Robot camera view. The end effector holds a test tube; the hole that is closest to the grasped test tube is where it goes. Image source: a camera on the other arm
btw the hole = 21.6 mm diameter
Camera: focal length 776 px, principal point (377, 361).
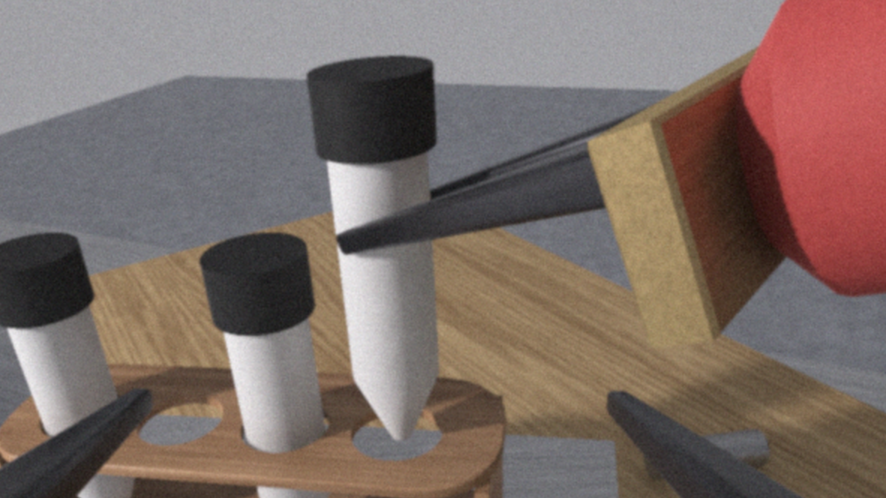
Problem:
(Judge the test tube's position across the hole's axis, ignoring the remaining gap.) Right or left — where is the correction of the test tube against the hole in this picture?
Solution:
Left
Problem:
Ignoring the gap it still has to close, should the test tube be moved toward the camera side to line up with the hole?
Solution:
No
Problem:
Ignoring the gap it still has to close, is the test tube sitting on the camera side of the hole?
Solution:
Yes
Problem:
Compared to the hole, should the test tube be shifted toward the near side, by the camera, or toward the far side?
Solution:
Toward the far side, 1.2 mm.
